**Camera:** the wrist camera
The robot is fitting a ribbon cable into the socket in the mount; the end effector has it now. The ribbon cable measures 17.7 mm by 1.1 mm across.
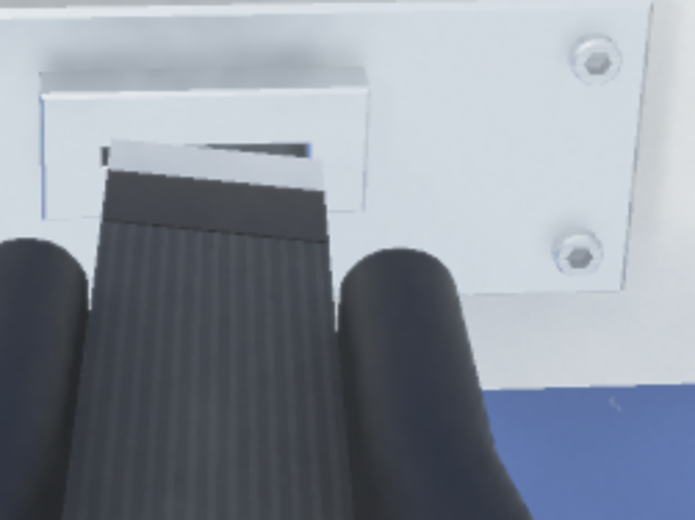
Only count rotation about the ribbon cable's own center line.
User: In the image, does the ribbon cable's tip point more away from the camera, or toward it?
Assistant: away
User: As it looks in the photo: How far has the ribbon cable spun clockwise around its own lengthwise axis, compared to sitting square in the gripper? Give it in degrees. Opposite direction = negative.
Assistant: 5.1
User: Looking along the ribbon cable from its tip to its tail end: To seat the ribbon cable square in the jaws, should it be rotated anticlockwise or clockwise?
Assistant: clockwise
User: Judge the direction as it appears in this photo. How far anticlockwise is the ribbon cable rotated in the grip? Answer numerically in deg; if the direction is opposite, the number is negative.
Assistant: -5.1
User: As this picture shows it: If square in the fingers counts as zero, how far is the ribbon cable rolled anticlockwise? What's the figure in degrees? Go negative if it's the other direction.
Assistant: -5.1
